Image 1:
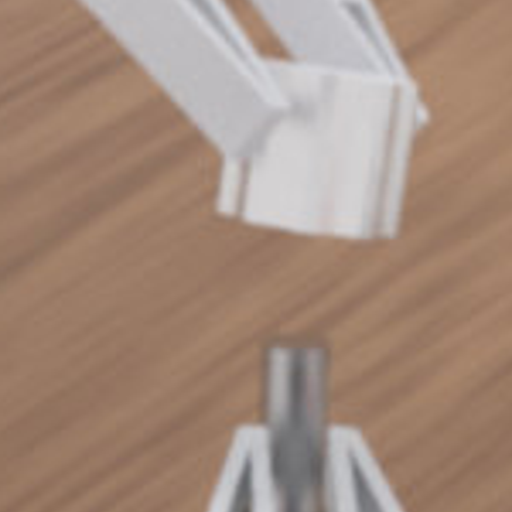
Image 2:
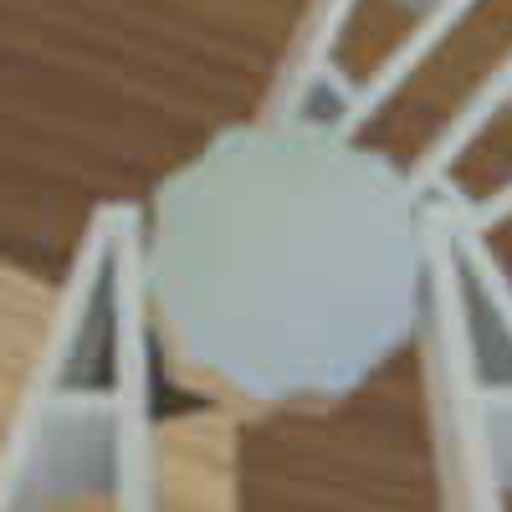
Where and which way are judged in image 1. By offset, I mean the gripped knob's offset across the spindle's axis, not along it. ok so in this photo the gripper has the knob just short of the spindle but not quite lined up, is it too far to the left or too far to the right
too far to the right
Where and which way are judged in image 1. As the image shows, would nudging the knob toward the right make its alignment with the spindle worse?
Yes
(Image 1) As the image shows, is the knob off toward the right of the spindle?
Yes
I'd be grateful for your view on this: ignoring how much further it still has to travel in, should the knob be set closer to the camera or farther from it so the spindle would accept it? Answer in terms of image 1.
closer
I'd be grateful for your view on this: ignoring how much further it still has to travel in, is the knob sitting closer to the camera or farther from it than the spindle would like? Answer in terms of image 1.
farther
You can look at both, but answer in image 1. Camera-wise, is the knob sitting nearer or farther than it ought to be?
farther
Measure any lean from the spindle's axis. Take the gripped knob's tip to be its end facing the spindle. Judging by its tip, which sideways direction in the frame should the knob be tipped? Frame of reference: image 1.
Right
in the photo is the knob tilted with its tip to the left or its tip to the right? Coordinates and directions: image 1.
left
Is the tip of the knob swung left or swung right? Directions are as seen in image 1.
It's swung left.
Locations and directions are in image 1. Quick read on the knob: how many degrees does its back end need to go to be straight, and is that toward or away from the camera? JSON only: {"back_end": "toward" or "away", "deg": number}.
{"back_end": "toward", "deg": 3}
